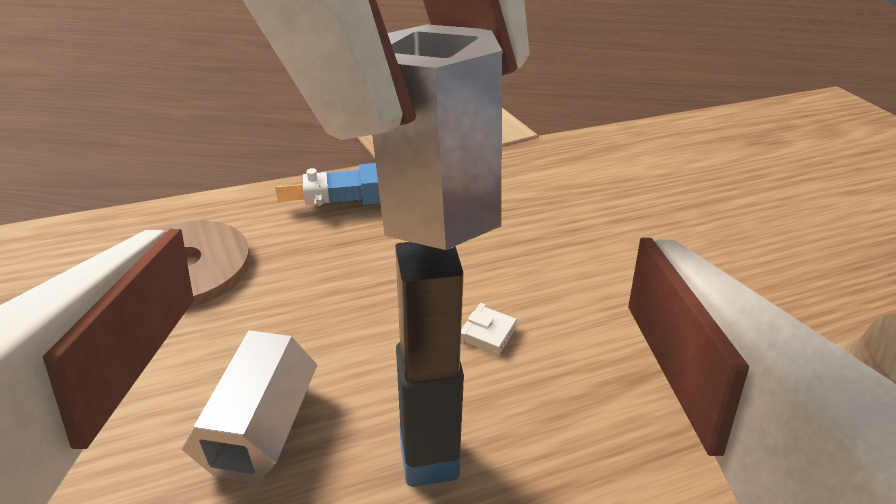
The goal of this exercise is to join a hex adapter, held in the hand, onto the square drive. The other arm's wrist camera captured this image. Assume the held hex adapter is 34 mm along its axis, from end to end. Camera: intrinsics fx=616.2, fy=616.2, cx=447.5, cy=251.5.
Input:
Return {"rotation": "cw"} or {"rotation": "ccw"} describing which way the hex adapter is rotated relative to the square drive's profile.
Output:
{"rotation": "cw"}
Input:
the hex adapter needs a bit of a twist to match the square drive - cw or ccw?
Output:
ccw
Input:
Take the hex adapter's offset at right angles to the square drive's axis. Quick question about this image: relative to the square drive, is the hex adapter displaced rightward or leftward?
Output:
It's displaced rightward.
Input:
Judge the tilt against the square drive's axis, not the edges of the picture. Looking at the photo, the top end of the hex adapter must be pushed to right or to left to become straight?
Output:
right
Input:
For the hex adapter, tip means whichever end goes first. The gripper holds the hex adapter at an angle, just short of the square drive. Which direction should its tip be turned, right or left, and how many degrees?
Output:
Left, 3 degrees
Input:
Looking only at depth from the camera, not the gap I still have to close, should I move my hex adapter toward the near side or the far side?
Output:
Toward the near side.
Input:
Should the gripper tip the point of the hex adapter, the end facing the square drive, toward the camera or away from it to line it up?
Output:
Away from it
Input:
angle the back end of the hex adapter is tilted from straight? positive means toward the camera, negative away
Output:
-5°
